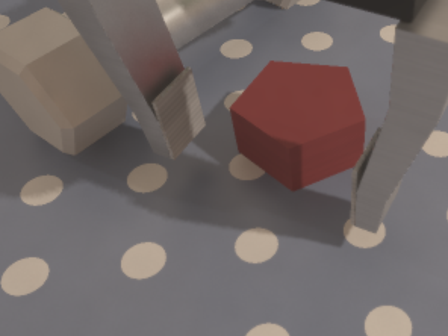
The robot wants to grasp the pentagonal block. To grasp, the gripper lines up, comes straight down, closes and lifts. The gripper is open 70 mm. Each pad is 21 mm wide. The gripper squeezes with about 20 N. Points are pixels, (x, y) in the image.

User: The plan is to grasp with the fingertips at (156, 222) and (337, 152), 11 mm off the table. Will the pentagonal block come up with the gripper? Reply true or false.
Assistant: false
